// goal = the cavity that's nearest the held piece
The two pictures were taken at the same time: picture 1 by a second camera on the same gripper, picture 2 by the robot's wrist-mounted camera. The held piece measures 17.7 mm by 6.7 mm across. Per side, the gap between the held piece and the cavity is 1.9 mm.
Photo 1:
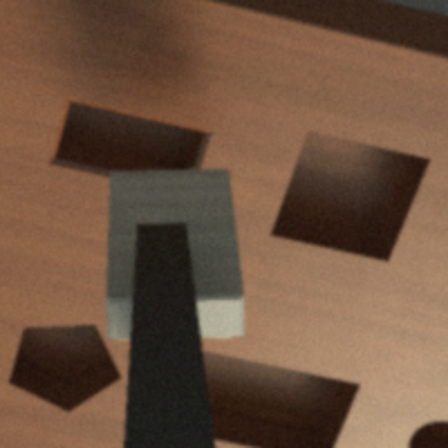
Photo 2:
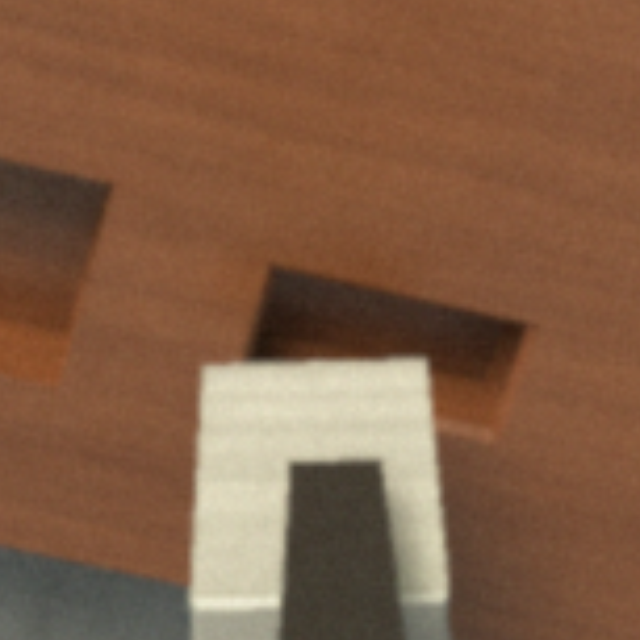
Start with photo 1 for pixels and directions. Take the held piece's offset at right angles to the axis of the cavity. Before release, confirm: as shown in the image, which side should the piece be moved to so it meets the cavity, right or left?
Left
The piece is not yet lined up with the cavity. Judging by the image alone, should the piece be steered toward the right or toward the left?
Toward the left
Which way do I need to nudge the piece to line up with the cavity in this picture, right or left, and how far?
Left, 6.0 mm
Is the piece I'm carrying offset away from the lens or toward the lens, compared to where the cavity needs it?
It's offset away from the lens.
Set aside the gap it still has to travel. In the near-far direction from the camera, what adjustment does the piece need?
Move it nearer the camera.
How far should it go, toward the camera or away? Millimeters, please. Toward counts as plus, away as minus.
+1.8 mm
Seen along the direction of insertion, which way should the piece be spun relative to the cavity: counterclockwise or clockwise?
It should be spun clockwise.
